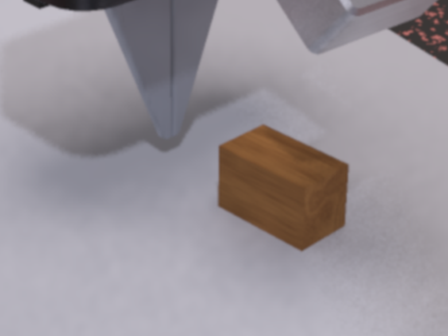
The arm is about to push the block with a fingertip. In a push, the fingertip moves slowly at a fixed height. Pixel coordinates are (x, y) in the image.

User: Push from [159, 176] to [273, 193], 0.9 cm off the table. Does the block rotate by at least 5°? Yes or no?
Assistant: No
